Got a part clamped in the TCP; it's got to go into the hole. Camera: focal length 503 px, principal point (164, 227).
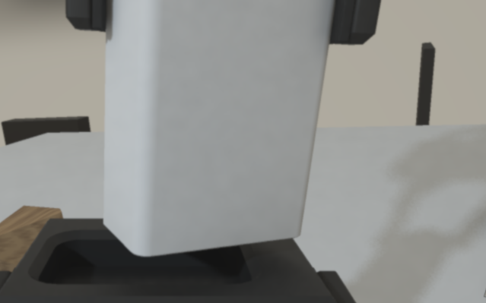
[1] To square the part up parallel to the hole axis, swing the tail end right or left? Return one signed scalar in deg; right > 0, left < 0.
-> -3
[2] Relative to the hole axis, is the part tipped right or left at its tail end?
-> Right
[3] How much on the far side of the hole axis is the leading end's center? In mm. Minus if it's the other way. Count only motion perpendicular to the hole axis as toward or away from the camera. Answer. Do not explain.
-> -1.5
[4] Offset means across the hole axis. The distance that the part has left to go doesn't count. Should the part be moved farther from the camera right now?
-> Yes
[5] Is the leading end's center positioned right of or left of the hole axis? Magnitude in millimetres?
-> Right, 12.8 mm
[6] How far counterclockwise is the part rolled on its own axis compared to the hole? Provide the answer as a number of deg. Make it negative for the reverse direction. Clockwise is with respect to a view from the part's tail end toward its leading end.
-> 25
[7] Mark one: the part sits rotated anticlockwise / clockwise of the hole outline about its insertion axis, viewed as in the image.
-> anticlockwise
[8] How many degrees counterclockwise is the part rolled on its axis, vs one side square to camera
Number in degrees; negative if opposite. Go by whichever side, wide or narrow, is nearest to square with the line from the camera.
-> 30
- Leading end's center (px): (201, 229)
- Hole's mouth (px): (146, 253)
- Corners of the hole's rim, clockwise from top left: (58, 232), (237, 232), (256, 280), (31, 280)
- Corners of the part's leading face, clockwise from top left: (99, 221), (249, 207), (306, 236), (136, 258)
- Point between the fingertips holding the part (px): (217, 37)
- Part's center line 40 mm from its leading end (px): (216, 43)
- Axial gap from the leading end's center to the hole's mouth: 6.7 mm
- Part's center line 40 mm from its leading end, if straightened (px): (206, 42)
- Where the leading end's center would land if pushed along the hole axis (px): (201, 256)
